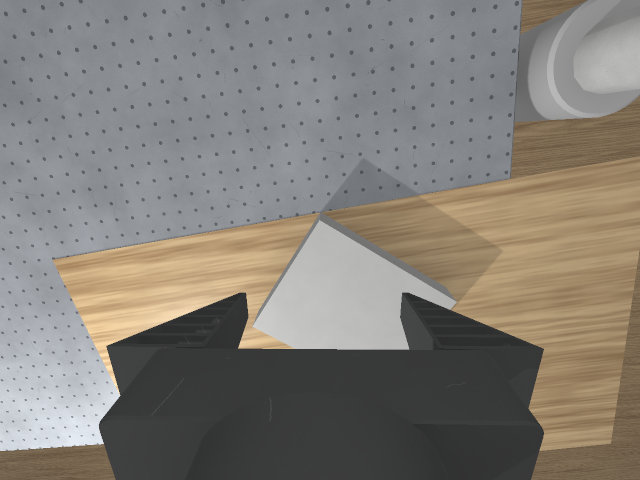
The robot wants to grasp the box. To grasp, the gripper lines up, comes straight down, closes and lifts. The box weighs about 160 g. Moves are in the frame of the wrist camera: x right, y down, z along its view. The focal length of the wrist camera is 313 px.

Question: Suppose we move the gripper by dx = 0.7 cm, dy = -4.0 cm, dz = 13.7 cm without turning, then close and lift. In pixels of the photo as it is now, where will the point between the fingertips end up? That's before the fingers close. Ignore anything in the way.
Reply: (328, 232)

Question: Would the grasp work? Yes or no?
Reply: No

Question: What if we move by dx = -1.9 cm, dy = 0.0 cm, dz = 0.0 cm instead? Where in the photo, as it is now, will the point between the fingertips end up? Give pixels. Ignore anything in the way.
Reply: (285, 304)

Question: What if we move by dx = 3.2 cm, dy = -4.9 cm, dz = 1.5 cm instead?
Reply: (381, 210)

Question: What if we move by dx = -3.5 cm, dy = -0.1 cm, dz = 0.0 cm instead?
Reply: (254, 302)

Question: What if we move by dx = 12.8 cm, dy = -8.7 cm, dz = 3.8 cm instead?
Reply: (527, 154)
